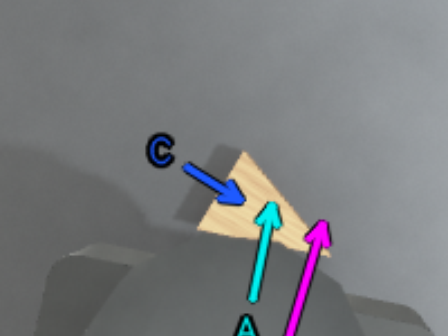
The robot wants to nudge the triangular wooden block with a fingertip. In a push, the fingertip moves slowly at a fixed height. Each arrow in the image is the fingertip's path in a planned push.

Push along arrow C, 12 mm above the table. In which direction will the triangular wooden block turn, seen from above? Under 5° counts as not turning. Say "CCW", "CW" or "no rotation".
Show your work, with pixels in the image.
The push goes from [187, 167] to [240, 200].
In the image, it goes mostly right.
The center of mass is at [258, 210].
The push's line passes through the center of mass.
Pushing right, through the center of mass, slides it with almost no turn.
Answer: no rotation
